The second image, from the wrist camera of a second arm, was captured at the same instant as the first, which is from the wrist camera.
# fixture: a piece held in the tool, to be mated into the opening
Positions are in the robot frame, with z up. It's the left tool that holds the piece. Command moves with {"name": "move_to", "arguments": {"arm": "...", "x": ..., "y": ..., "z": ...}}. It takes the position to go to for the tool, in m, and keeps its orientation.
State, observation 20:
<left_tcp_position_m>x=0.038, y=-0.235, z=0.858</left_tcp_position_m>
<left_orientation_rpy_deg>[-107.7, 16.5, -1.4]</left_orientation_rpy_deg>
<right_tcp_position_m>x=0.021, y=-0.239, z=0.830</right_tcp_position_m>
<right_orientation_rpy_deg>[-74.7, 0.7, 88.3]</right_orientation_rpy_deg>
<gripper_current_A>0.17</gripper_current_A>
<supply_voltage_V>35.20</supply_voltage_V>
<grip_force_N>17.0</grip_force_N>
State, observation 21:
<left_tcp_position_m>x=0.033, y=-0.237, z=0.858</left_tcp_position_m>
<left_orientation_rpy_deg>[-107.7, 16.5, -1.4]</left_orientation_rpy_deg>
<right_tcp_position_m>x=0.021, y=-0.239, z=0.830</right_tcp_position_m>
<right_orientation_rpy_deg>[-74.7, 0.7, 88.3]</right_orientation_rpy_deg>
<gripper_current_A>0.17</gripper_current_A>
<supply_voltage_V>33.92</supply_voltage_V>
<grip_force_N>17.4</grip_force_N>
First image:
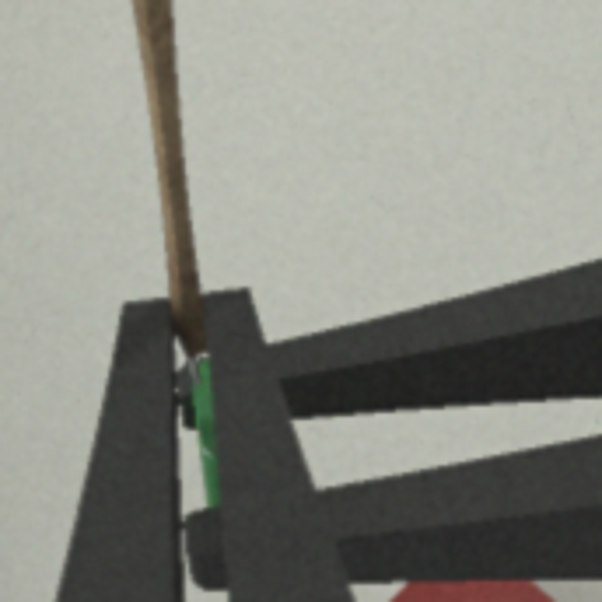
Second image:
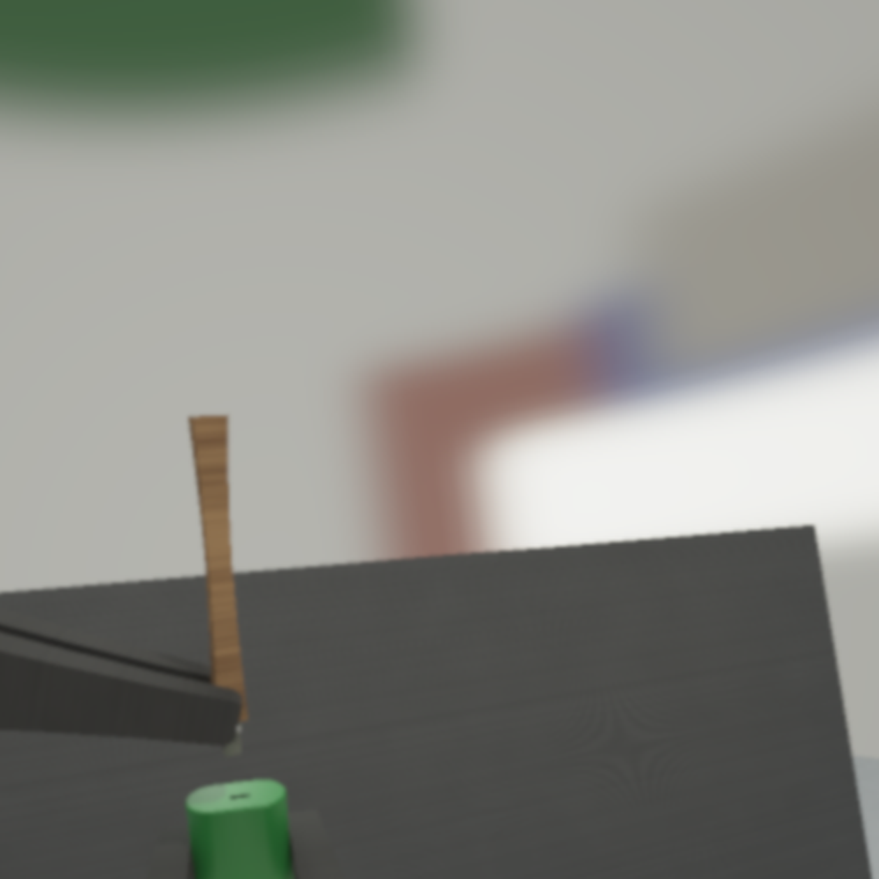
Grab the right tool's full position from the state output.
x=0.021, y=-0.239, z=0.830
